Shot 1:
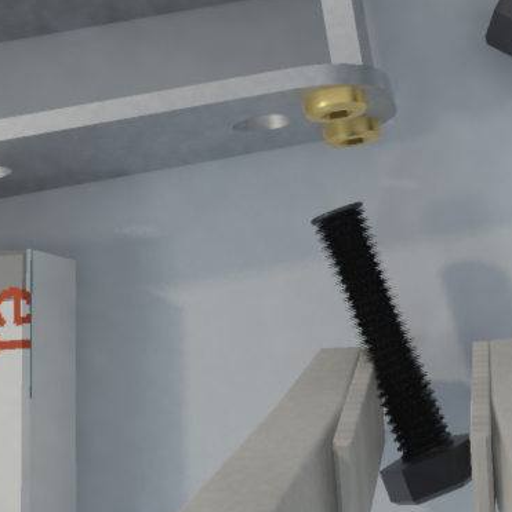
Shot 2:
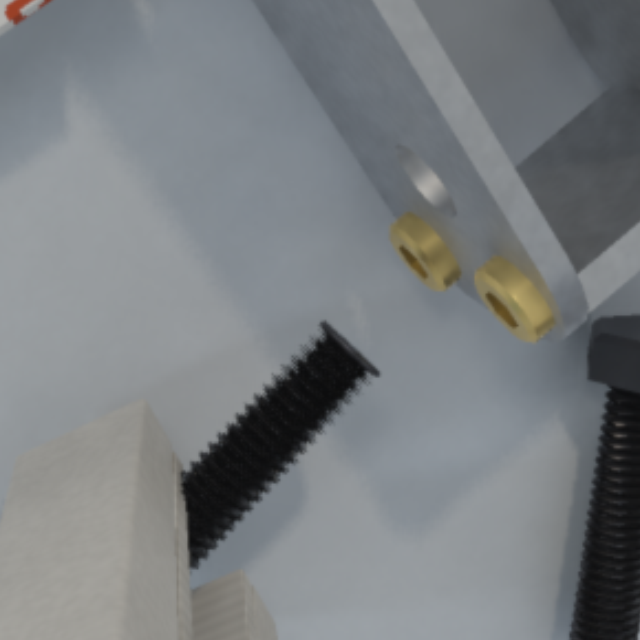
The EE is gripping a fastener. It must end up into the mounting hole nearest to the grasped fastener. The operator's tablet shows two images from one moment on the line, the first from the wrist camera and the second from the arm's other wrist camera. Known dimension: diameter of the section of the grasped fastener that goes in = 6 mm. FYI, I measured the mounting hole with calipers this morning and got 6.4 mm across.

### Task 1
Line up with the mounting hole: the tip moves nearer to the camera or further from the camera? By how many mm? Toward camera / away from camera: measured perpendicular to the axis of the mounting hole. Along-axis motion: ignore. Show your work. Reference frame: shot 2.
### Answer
Shot 2: tip at (352, 346), mounting hole at (426, 181)
Shot 1: tip at (336, 211), mounting hole at (263, 123)
Let g be the gap along the axis, d the offset away from shot 2's camera, and s the offset downward in shot 2
s ≈ 5.6 mm
In shot 2 it looks 11.0 mm out along the axis: 0.97 g + 0.23 d - 0.01 s = 11.0
In shot 1 it looks 6.0 mm across the axis (right is positive): 0.6 d + 0.8 s = 6.0
Solving: g = 10.8 mm, d = 2.5 mm
Answer: nearer, 2.5 mm

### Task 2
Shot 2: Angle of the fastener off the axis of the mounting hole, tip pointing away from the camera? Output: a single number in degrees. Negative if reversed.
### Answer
-10

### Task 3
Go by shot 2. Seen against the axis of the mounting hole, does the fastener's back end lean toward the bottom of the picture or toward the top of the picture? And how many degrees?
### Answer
down, 7°

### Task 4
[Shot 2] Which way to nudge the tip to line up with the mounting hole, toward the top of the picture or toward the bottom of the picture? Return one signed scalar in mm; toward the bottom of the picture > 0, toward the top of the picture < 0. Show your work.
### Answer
Tip at (352, 346), mounting hole at (426, 181)
Gap along the axis ≈ 10.8 mm
Pushed straight in, it lands at (469, 247)
Its miss has a component of 79.1 px toward the bottom of the picture
Scale that way ≈ 14.22 px/mm
Offset = 79.1 / 14.22 = 5.6 mm
Answer: -5.6
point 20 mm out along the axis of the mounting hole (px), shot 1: (292, 308)
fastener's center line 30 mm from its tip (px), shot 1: (439, 480)
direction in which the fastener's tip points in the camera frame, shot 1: [-0.36, -0.93, 0.05]
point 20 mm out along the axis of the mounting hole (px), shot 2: (205, 368)
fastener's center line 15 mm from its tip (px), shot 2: (209, 498)
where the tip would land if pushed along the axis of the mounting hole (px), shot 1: (320, 112)
